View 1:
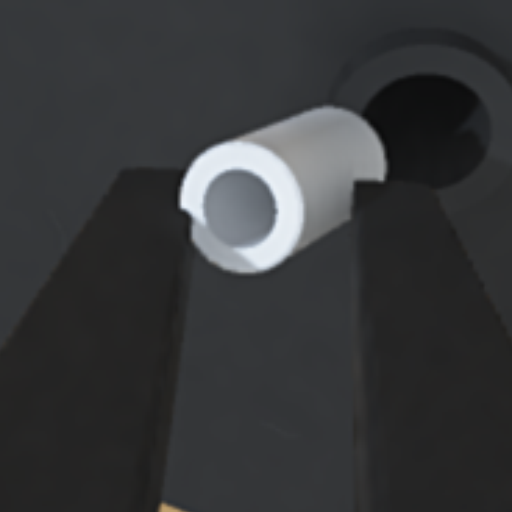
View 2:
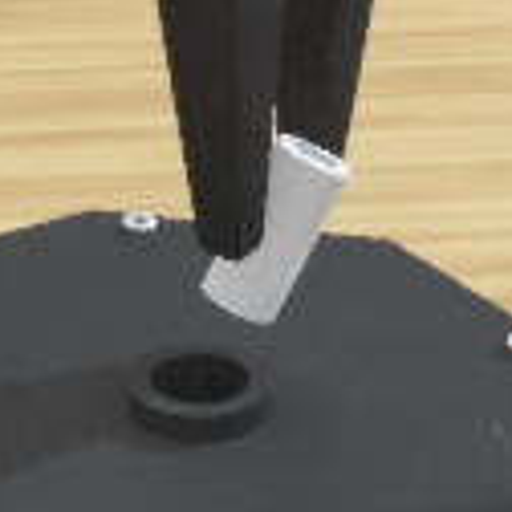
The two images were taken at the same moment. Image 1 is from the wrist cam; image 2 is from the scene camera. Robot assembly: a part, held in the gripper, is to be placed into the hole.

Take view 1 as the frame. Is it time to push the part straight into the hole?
No. Swing the part's rear end 18° right and 21° to the far side, pivoting on its tip. Move the part 0.0089 m right and 0.0013 m to the far side. Then guide it straight in.
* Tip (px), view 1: (331, 163)
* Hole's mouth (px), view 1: (424, 133)
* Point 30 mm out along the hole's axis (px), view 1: (448, 319)
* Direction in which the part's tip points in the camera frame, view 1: [0.34, -0.12, 0.93]
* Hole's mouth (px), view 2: (199, 378)
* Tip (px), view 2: (237, 302)
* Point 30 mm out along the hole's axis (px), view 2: (199, 158)
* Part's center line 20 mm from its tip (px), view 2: (309, 165)
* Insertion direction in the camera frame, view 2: [-0.02, 0.83, 0.56]
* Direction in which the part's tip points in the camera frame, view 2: [-0.45, 0.81, 0.36]
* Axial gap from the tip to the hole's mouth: 0.0069 m
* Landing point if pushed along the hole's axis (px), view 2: (236, 349)
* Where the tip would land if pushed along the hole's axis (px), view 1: (330, 127)
